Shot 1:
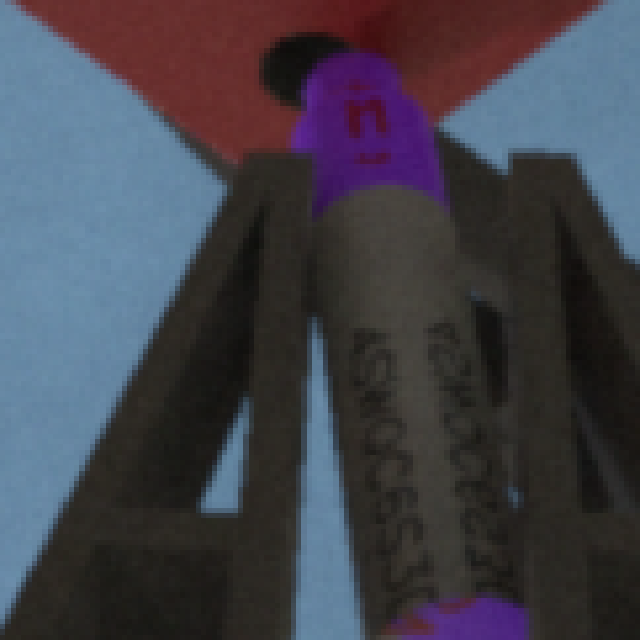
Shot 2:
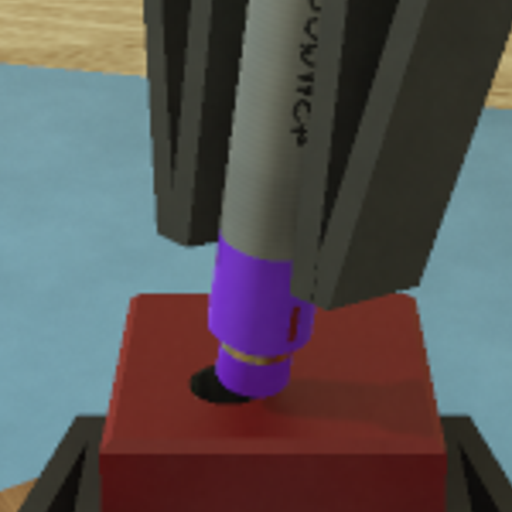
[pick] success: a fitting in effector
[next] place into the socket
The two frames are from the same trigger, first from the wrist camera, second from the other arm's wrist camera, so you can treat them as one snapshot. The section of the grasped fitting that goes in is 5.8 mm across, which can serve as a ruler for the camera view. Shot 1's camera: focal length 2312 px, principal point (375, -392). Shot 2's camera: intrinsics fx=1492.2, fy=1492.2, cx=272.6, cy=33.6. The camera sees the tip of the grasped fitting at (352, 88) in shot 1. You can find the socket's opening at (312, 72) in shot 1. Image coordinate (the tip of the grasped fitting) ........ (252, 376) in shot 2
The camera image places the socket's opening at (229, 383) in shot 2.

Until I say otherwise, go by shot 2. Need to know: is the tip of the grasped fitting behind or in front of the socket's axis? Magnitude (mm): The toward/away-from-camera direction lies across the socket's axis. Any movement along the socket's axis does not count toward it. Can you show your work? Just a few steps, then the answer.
Shot 2: tip at (252, 376), socket at (229, 383)
Shot 1: tip at (352, 88), socket at (312, 72)
Let g be the gap along the axis, d the offset away from shot 2's camera, and s the offset to the right in shot 2
s ≈ 1.8 mm
In shot 2 it looks 0.5 mm out along the axis: 0.87 g + 0.5 d = 0.5
In shot 1 it looks 0.8 mm out along the axis: 0.67 g - 0.48 d - 0.57 s = 0.8
Solving: g = 1.5 mm, d = -1.7 mm
Final answer: In front, 1.7 mm
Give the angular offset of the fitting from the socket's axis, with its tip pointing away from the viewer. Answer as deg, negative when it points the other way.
+5
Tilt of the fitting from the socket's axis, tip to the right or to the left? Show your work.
Tip at (252, 376)
30 mm back along its center line: (302, 28)
If it were straight, that would be at (250, 15)
The difference has a component of 51.2 px to the right
At about 13.64 px/mm, that's 51.2 / 13.64 = 3.8 mm
Its back end leans asin(3.8 / 30) = 7° that way, so its tip points to the left
Final answer: Left
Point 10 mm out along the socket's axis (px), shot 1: (305, 191)
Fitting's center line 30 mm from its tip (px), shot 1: (424, 488)
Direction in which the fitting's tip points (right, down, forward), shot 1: [-0.13, -0.48, 0.87]
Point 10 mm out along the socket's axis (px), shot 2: (228, 271)
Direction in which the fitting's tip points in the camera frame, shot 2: [-0.13, 0.92, 0.36]
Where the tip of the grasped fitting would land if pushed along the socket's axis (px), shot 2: (252, 393)
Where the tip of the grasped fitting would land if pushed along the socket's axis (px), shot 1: (352, 70)
